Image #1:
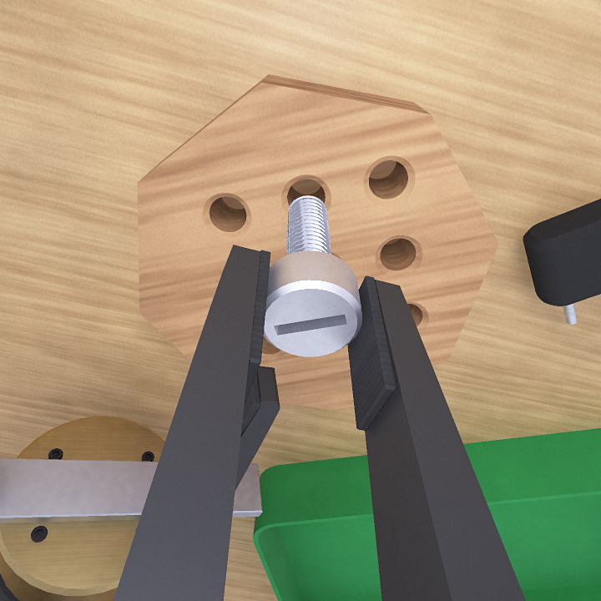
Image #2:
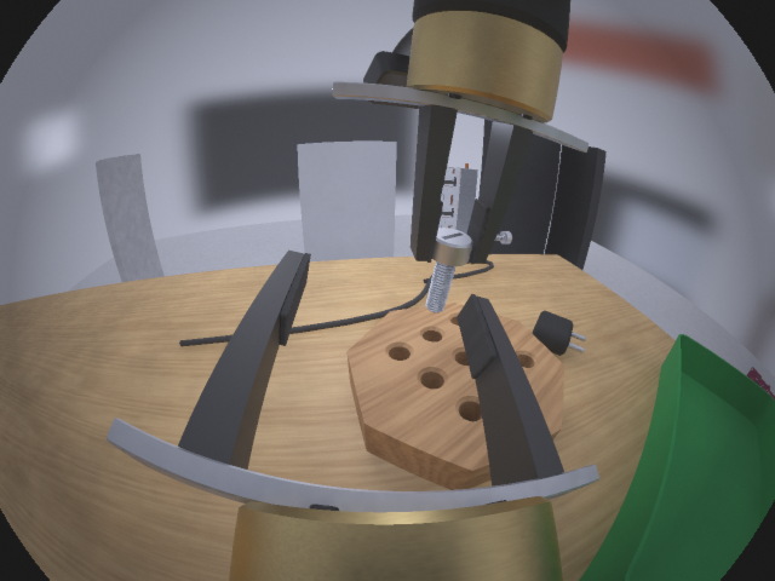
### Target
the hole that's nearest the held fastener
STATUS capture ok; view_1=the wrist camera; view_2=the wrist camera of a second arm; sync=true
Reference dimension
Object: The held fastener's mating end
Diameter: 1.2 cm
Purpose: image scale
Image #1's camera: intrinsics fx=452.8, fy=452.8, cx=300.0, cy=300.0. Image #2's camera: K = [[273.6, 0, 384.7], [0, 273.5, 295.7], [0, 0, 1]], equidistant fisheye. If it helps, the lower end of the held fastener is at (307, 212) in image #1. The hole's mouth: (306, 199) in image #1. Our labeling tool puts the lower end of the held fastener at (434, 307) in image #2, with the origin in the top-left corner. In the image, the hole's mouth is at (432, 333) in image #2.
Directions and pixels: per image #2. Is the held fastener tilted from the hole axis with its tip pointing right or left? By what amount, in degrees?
6° left
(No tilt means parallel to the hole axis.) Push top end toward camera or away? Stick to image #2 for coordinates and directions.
away
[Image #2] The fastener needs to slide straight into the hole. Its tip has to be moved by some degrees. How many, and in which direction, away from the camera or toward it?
7 degrees, toward the camera.
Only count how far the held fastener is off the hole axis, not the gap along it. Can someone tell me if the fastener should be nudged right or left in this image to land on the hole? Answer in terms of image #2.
It should be nudged right.
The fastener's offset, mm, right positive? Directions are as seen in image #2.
-1 mm
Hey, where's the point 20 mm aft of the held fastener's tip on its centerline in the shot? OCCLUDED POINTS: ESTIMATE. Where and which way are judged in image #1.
(308, 250)
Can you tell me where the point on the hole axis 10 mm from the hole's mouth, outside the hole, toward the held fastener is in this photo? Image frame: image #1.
(306, 210)
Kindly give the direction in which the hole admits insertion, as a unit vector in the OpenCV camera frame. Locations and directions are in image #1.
[0.02, -0.52, 0.86]
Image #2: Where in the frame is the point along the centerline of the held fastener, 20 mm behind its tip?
(441, 280)
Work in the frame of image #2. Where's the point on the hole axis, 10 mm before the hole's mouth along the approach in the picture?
(434, 321)
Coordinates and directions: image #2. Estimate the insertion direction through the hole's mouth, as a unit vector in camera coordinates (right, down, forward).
[-0.01, 0.87, 0.49]
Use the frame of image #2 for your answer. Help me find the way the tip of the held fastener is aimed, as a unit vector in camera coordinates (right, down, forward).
[-0.10, 0.79, 0.61]
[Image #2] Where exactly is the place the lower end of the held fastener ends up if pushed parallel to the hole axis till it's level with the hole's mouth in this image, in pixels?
(431, 331)
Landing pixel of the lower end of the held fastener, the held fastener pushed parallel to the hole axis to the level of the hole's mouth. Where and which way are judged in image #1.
(307, 192)
